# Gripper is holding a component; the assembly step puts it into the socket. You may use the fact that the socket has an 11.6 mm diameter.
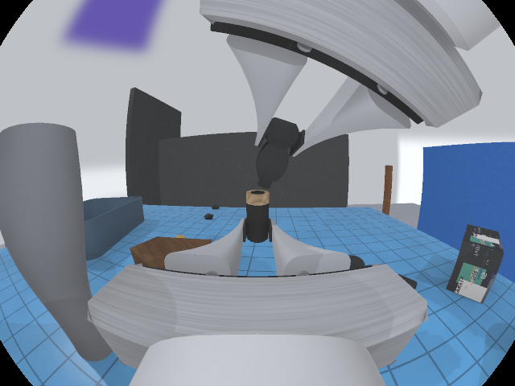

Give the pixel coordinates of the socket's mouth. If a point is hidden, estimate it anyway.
(257, 192)
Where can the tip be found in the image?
(263, 185)
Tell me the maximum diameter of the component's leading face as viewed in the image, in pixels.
13 px
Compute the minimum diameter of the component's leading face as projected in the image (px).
4 px
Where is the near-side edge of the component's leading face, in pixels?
(263, 188)
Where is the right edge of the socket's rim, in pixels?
(265, 192)
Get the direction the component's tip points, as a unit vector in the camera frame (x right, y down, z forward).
[-0.28, 0.88, 0.38]
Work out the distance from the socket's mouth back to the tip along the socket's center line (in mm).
4 mm
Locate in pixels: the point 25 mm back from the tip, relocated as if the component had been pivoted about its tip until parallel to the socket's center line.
(264, 154)
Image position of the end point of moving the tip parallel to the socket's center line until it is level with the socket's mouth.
(263, 190)
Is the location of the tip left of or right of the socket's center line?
Right
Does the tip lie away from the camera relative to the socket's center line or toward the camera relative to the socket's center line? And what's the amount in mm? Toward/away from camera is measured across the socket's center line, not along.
Can't tell exactly from this view: somewhere between 1 mm away and 15 mm away. A closer look or another angle would help.
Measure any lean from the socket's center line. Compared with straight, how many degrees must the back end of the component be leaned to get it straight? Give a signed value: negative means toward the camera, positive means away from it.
+9°
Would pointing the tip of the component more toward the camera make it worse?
No
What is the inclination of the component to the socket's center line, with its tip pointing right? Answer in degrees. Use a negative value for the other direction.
-16
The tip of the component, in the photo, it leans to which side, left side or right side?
left
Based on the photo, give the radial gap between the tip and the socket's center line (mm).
8 mm
